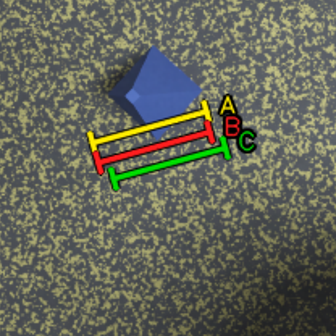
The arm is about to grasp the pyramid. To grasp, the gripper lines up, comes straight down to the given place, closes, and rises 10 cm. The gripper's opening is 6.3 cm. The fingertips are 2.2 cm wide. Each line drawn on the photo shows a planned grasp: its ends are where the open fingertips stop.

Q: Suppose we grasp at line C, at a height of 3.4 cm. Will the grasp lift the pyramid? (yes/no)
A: no
